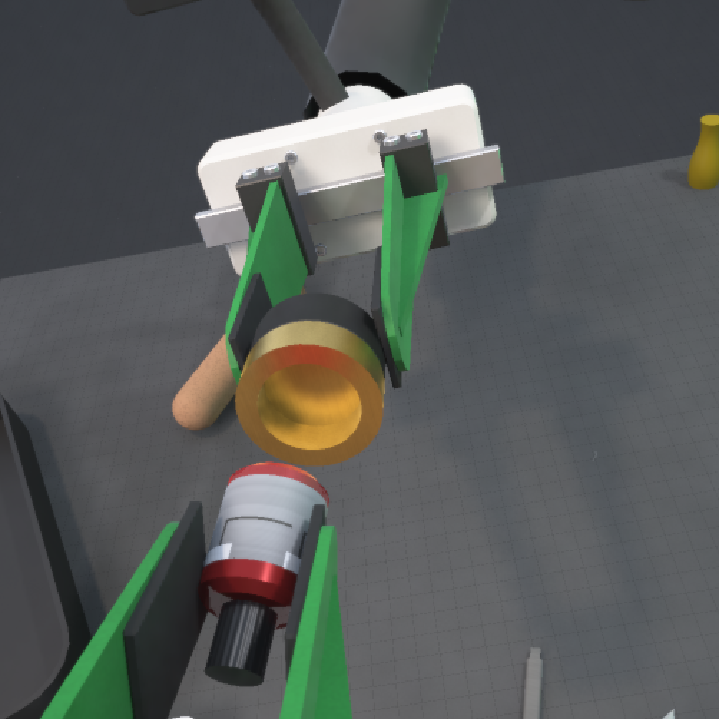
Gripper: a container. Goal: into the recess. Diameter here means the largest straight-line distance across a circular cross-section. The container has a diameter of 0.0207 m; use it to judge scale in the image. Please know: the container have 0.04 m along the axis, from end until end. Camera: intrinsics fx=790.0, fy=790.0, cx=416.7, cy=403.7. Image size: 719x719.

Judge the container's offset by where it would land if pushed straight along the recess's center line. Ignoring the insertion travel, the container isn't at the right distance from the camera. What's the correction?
Bring it closer to the camera.
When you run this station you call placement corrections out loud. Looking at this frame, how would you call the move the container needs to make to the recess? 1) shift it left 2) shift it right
2
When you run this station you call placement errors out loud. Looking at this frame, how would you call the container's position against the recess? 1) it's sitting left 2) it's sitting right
1
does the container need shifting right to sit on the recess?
yes
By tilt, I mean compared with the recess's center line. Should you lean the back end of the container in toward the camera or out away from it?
toward
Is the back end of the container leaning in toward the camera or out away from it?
away
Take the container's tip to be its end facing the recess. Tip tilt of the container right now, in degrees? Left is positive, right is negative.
-2°
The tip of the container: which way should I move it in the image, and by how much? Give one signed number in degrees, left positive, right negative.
2°
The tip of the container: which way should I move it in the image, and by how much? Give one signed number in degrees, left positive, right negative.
2°
